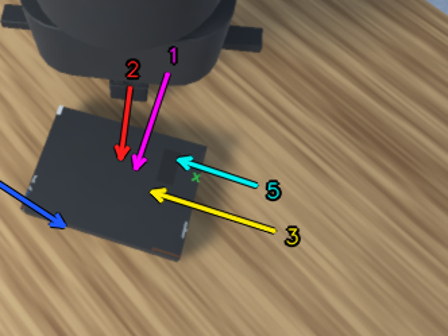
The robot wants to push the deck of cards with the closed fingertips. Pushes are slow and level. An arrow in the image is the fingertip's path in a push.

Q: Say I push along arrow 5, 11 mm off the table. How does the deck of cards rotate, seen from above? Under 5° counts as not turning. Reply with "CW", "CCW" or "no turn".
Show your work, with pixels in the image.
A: The push goes from [255, 185] to [179, 159].
In the image, it goes mostly left.
The center of mass is at [116, 180].
The push's line passes above the center of mass.
Pushing left, above the center of mass, turns it counterclockwise.
Answer: CCW
